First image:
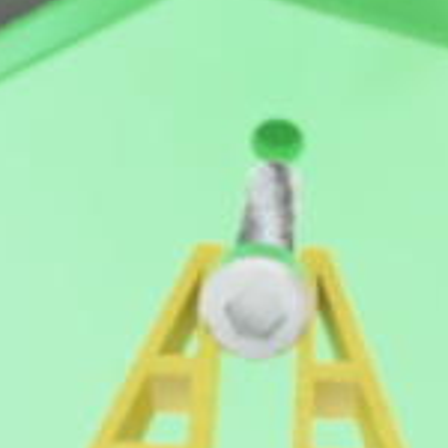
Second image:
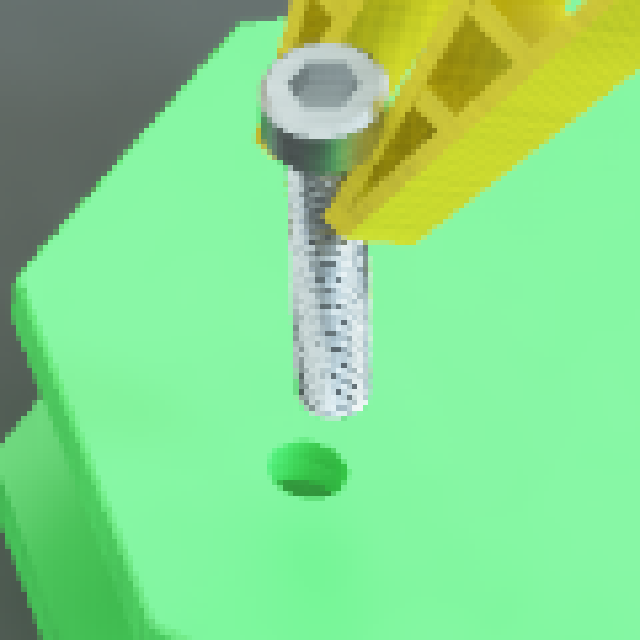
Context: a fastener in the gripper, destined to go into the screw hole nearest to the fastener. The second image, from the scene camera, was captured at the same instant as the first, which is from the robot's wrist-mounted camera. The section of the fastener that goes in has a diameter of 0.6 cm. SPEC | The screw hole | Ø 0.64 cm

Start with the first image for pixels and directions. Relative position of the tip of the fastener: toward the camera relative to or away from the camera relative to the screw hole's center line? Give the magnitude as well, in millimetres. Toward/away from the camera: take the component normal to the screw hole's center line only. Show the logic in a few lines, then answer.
The first image: leading end at (274, 184), screw hole at (277, 142)
The second image: leading end at (333, 392), screw hole at (307, 469)
Let g be the gap along the axis, d the offset away from the first image's camera, and s the offset to the right in the first image
s ≈ 0.1 mm
In the first image it looks 4.7 mm out along the axis: 0.47 g + 0.89 d = 4.7
In the second image it looks 6.3 mm out along the axis: 0.71 g + 0.42 d + 0.56 s = 6.3
Solving: g = 8.2 mm, d = 0.9 mm
Answer: 0.9 mm away

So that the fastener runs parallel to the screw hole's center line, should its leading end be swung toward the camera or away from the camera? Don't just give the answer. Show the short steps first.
If it were straight, the fastener would be seen about 30° from end-on
It's seen about 18° from end-on
Its back end leans 30 - 18 = 12° toward the camera, so its leading end points away from the camera
Answer: Toward
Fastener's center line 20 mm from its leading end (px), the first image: (264, 249)
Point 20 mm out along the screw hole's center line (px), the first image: (268, 232)
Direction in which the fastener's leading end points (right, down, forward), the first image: [0.03, -0.21, 0.98]
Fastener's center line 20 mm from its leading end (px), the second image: (328, 220)
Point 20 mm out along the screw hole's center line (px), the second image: (345, 285)
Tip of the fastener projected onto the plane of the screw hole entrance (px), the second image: (318, 465)
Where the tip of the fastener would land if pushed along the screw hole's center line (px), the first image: (277, 149)

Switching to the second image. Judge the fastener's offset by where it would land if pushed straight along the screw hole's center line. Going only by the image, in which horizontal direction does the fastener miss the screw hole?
Rightward

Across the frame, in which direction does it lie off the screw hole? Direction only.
right

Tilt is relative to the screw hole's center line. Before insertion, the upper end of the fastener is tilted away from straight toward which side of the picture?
Left
